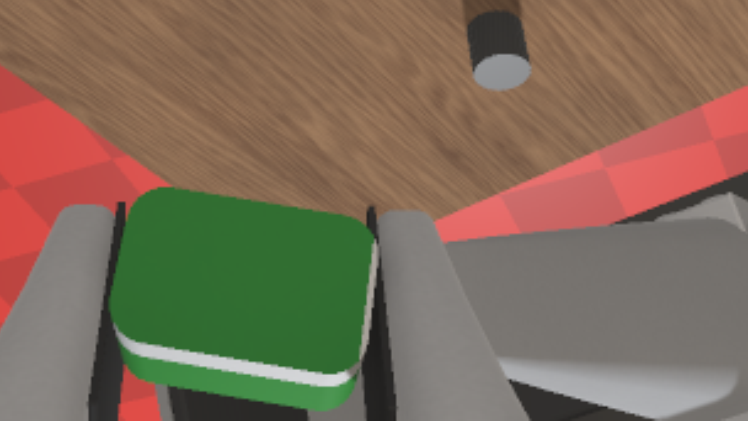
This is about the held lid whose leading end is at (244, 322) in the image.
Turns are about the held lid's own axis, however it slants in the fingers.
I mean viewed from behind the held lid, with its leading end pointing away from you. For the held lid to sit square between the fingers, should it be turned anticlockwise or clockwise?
Anticlockwise
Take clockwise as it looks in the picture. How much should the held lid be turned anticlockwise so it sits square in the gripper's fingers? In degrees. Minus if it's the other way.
+8.3
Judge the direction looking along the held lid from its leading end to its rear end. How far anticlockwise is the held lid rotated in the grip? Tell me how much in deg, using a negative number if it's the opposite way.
+8.3
